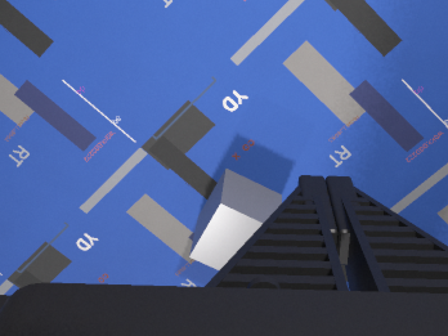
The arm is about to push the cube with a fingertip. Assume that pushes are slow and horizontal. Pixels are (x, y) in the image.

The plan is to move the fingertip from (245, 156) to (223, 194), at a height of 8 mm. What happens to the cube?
It slides, and turns counterclockwise by about 25° (seen from above).
